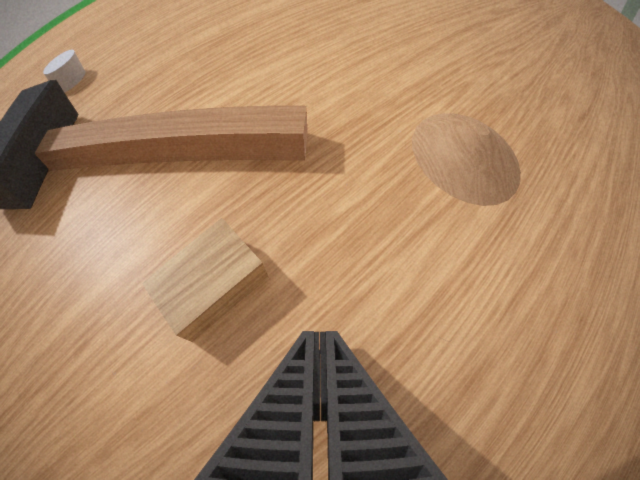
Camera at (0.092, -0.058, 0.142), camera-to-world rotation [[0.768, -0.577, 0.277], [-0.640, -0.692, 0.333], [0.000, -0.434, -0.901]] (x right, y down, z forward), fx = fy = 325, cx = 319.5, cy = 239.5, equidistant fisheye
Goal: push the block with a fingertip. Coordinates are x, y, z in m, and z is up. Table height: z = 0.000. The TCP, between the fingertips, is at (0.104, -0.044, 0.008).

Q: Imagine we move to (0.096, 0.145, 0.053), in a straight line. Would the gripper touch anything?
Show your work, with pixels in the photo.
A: Path of the gripper's tip: (319, 341) to (109, 67)
Height above the table: 0.008 m to 0.053 m
After 0.033 m, a finger hits the block at (250, 272).
Answer: Yes.
